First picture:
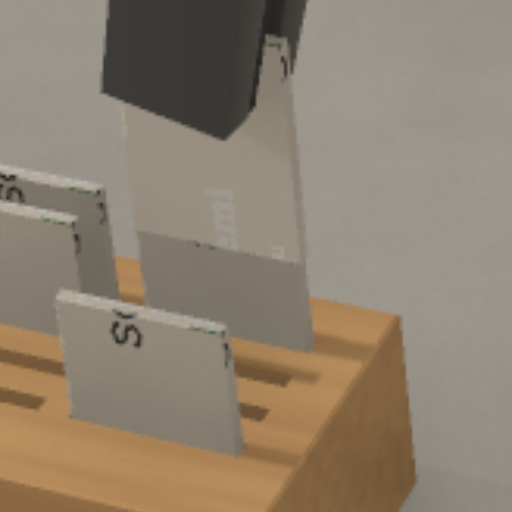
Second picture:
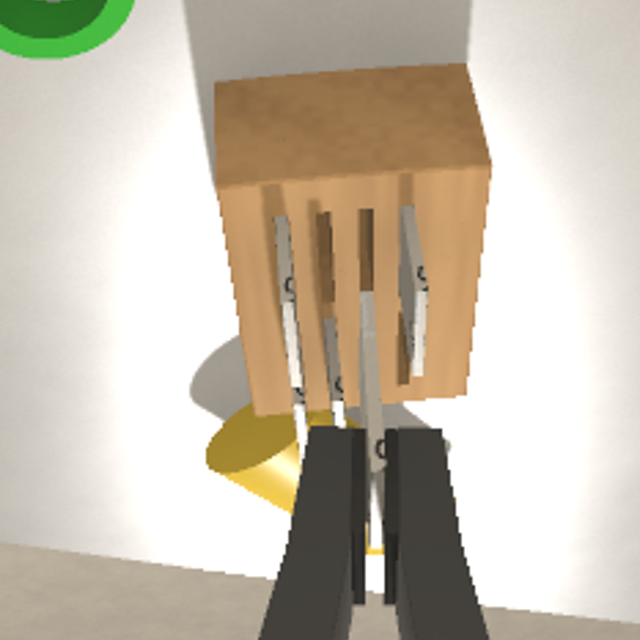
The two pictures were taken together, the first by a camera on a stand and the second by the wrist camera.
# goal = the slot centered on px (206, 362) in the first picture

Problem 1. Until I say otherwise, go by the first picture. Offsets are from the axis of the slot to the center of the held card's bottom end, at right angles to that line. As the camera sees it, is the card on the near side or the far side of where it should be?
the near side

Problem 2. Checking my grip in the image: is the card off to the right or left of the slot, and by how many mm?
Right, 4 mm

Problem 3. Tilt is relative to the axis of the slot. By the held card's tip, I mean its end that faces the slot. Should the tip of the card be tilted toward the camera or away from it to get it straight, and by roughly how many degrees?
Away from the camera, 2.7°
